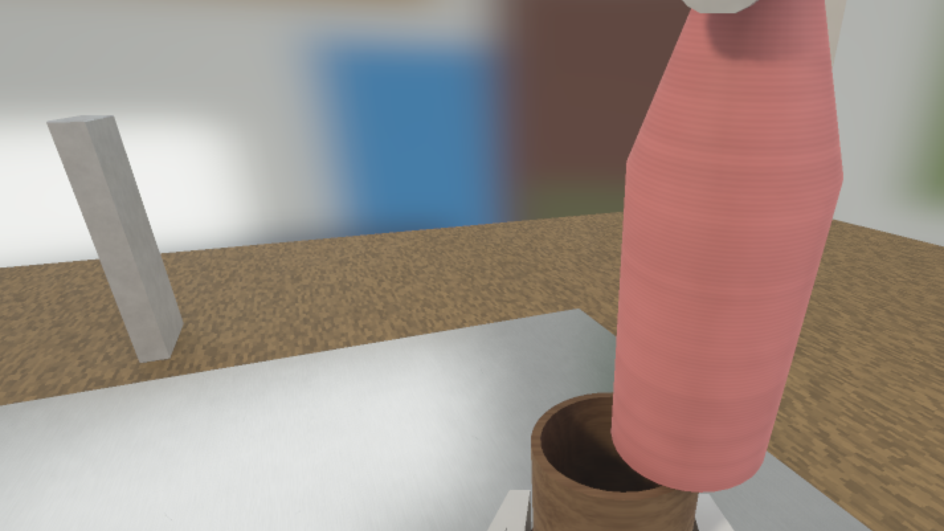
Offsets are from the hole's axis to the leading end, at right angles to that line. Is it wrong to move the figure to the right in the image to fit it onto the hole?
Yes

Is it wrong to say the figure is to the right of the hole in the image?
No

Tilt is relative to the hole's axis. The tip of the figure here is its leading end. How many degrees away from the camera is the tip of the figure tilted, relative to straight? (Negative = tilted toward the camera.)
6°
